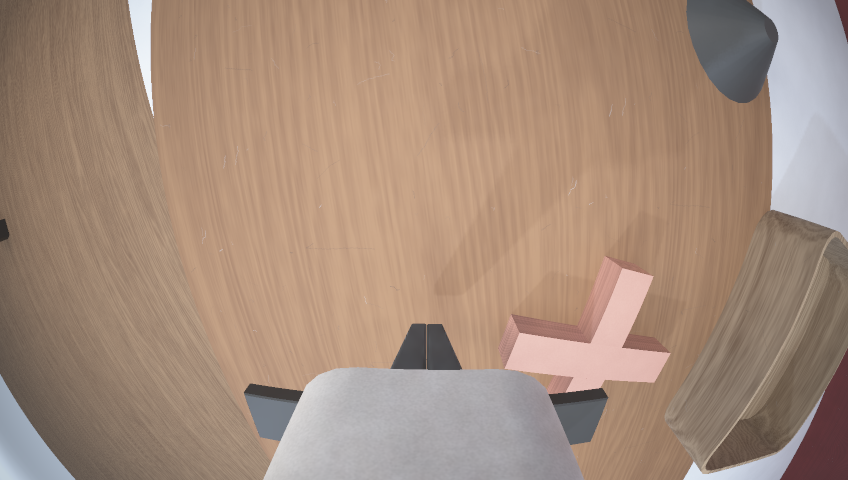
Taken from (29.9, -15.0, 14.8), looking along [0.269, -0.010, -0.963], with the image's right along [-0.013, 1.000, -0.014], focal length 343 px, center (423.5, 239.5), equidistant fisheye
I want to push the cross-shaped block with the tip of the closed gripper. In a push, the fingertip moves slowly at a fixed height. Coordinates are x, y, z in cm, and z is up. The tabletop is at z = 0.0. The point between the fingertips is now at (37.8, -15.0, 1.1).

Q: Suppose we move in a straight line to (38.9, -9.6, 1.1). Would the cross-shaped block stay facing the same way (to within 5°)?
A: Yes

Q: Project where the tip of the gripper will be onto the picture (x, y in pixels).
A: (537, 345)

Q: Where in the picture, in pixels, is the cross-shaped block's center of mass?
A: (591, 353)
